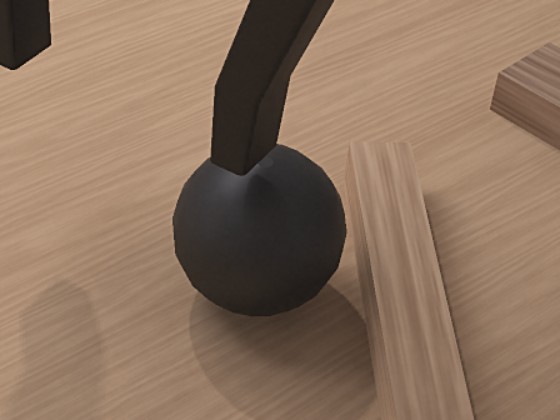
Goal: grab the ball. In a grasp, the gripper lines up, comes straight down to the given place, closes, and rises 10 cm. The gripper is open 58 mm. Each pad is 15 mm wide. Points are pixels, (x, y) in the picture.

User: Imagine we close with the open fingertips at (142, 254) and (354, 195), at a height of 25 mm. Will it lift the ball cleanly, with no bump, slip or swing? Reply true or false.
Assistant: true
